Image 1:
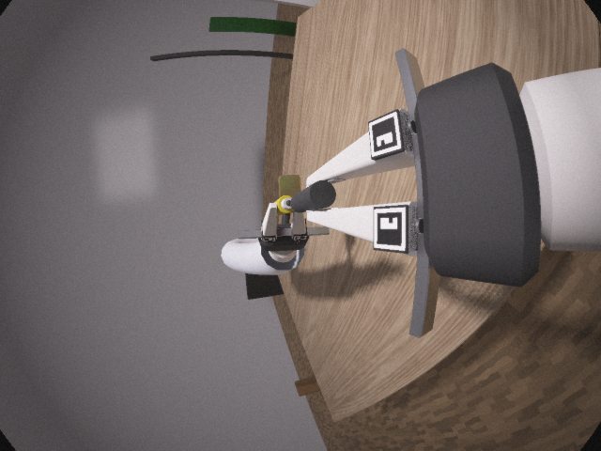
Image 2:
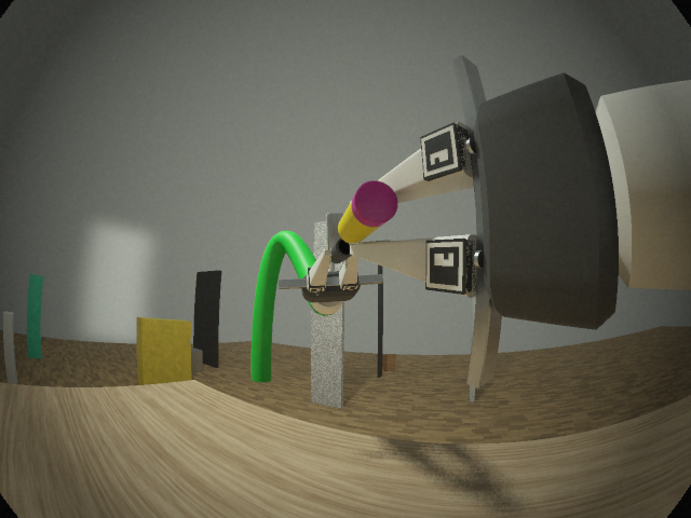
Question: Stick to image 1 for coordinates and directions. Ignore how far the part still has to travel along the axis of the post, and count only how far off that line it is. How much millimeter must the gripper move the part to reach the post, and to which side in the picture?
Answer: 4.4 mm to the left

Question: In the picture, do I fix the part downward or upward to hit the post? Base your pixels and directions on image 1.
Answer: Fix it upward in the picture.
